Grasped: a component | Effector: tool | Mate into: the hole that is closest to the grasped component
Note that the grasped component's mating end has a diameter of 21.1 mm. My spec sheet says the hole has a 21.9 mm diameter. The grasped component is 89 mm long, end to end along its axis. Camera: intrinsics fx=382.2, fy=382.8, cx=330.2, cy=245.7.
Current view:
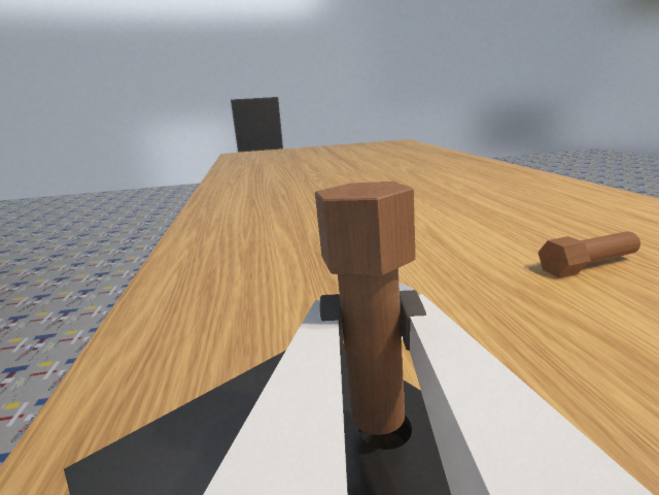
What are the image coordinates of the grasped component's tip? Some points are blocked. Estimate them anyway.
x=377, y=413
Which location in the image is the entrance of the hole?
x=384, y=426
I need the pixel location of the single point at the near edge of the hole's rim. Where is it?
x=385, y=449
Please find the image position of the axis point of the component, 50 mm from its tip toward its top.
x=369, y=299
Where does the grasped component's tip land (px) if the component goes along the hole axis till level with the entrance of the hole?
x=377, y=432
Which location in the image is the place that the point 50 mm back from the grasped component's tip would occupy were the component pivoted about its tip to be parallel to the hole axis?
x=376, y=302
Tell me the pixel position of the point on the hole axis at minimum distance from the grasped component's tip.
x=384, y=408
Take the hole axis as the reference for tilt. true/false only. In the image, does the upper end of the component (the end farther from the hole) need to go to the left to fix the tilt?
false
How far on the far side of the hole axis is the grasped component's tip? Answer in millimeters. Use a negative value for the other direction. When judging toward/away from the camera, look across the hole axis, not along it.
-3.1
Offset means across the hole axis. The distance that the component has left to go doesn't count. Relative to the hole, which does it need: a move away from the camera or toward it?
away
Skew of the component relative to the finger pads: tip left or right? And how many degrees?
Right, 2°
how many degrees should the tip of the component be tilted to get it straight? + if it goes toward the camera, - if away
-3°
